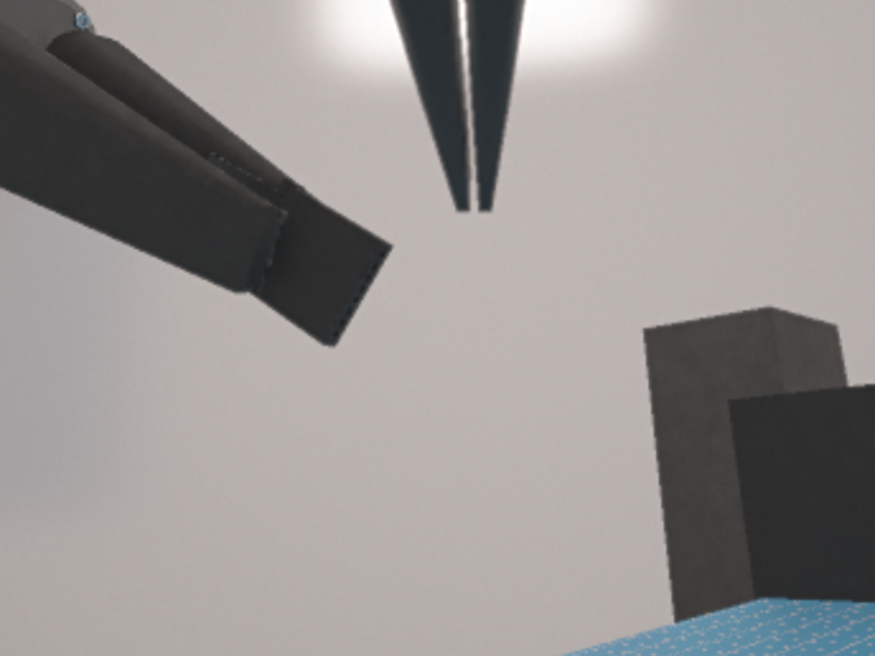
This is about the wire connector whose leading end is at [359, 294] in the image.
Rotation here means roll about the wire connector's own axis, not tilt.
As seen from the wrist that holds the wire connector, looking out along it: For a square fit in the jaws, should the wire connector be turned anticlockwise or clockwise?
clockwise
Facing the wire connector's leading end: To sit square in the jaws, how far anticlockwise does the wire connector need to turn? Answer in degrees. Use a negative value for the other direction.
15
